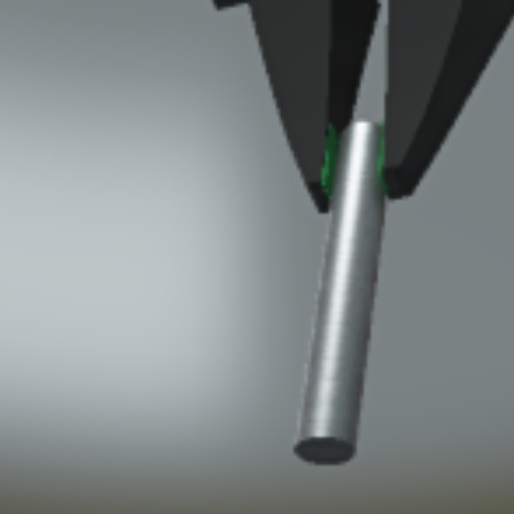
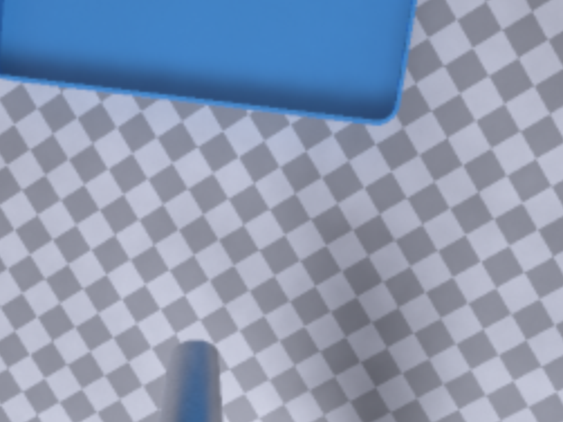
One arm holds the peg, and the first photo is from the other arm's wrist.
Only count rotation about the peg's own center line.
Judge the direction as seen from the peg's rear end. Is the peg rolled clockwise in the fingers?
No

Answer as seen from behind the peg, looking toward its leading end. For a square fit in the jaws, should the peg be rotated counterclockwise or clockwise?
Clockwise

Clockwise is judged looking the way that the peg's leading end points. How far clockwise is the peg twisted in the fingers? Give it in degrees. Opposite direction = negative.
-10

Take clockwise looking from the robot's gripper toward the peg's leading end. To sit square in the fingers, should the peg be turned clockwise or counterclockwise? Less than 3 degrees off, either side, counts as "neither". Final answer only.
Clockwise
